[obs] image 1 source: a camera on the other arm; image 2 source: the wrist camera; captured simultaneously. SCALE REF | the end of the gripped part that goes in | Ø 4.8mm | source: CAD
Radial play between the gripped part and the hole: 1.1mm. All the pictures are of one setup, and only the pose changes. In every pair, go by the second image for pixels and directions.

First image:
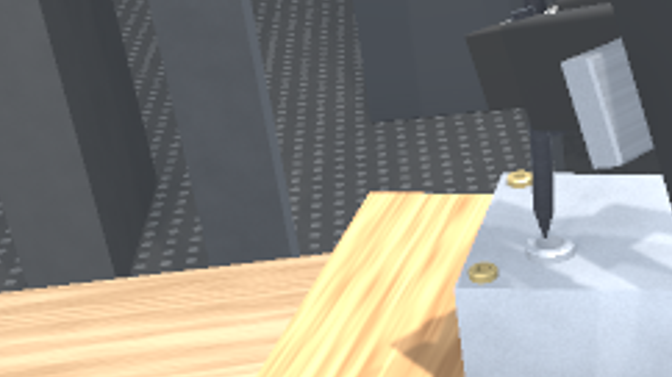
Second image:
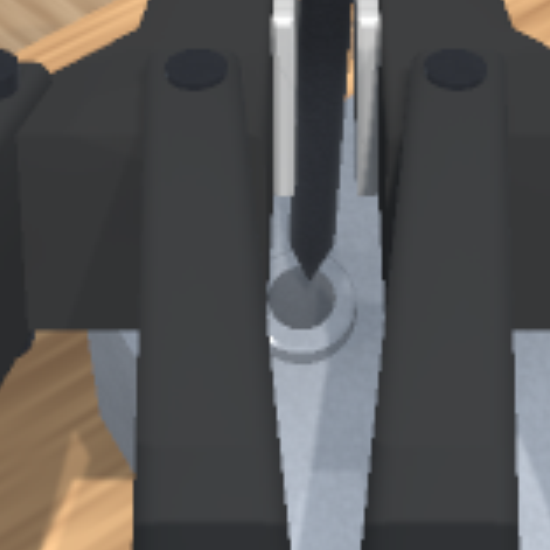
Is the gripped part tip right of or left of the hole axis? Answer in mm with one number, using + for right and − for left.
0.8

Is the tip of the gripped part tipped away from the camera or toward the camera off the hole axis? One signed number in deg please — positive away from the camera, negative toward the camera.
1

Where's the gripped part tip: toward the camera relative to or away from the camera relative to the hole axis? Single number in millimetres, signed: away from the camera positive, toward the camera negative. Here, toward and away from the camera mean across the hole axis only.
2.2

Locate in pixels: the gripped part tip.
(309, 276)

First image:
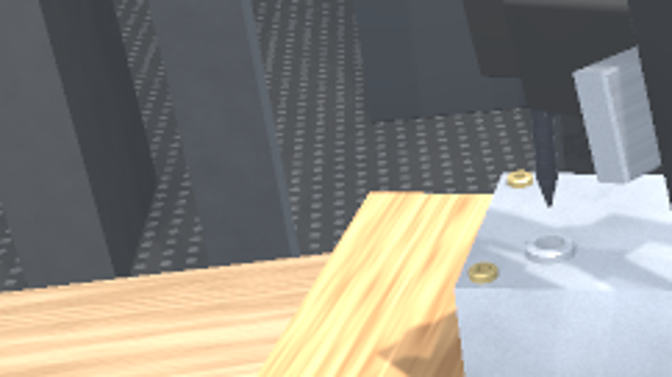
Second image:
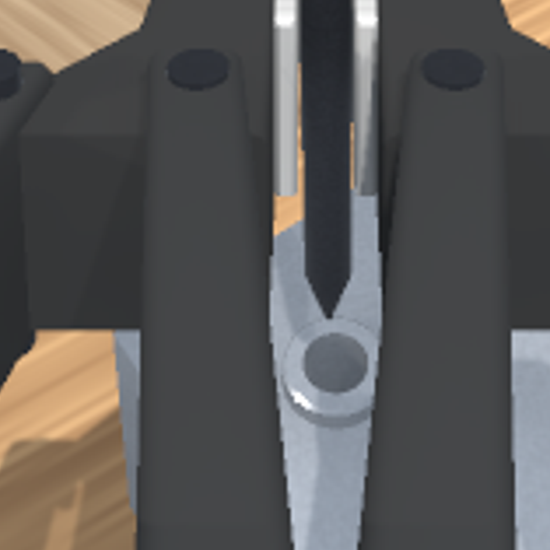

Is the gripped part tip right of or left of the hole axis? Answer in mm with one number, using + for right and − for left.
-0.7

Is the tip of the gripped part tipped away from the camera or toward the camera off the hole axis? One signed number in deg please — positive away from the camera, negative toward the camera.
0

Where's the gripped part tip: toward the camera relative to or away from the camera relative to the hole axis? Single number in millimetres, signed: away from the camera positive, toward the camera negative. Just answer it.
-1.6

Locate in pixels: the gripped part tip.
(328, 317)

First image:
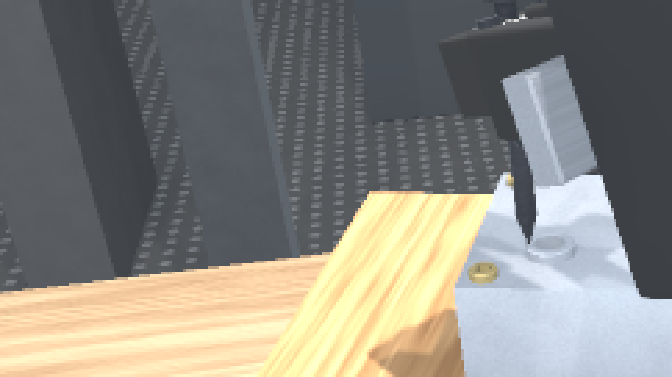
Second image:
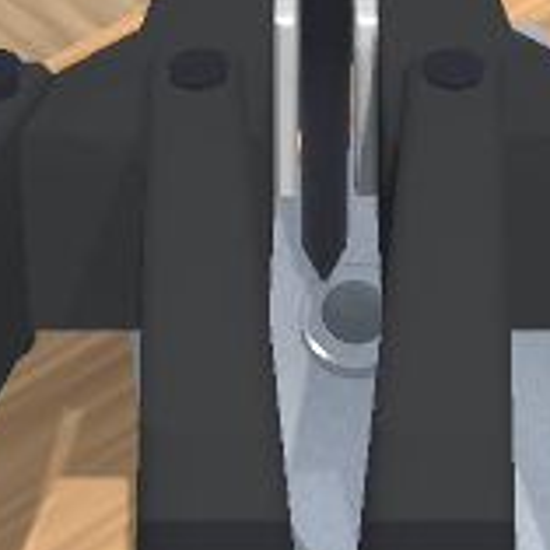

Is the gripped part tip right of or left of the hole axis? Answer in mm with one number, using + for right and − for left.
-3.3

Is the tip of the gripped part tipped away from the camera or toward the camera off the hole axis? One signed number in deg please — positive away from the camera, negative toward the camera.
0

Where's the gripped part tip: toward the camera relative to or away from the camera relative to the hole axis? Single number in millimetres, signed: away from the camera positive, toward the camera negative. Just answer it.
3.3

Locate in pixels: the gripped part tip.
(324, 279)

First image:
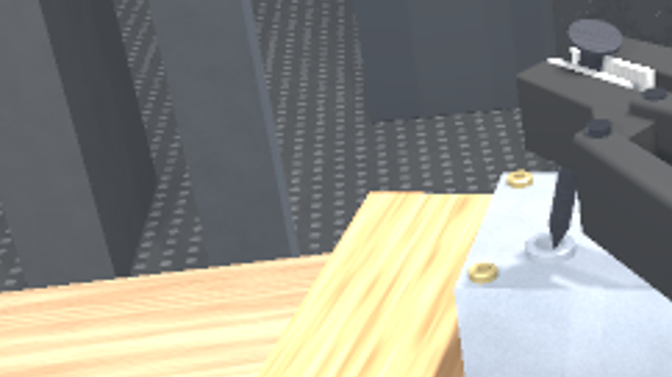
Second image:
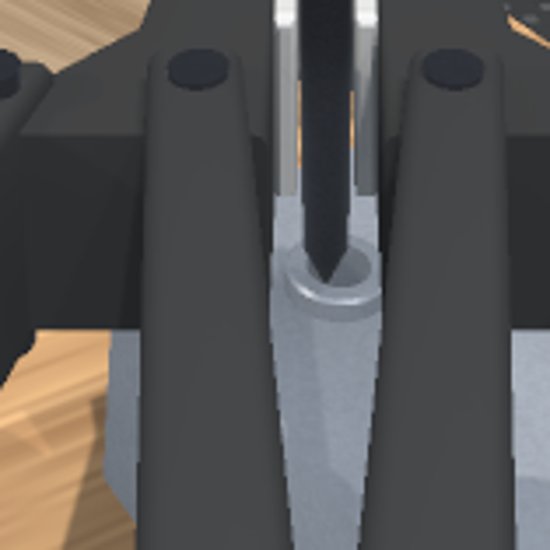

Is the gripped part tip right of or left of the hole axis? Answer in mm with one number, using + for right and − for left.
-1.2

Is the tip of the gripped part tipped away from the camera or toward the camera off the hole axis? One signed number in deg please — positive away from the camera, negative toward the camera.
21

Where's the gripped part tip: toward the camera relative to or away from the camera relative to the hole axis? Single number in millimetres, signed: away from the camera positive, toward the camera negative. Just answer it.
-3.0

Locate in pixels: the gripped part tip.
(325, 280)
